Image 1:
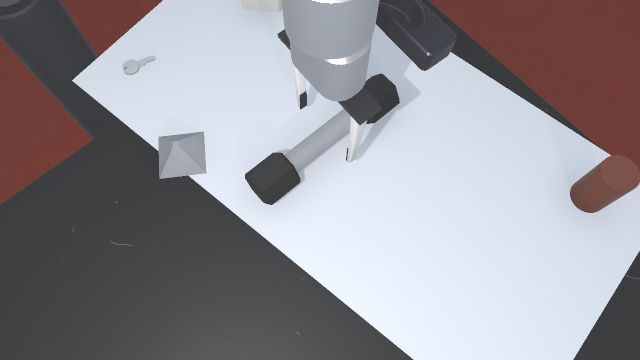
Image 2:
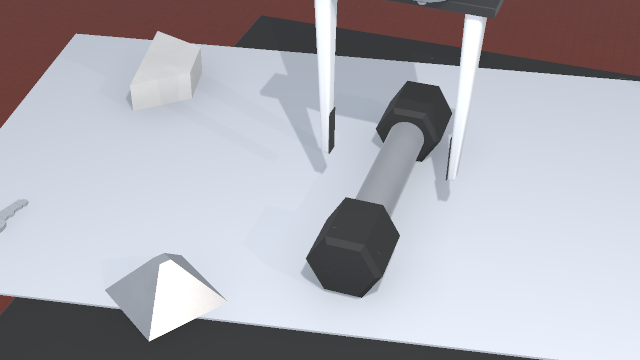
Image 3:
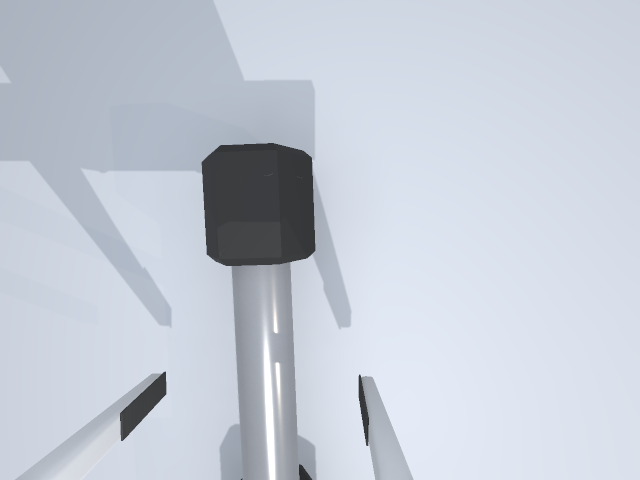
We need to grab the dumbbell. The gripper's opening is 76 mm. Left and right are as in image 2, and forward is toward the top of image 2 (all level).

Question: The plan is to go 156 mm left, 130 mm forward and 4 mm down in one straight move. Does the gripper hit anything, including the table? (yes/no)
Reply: yes
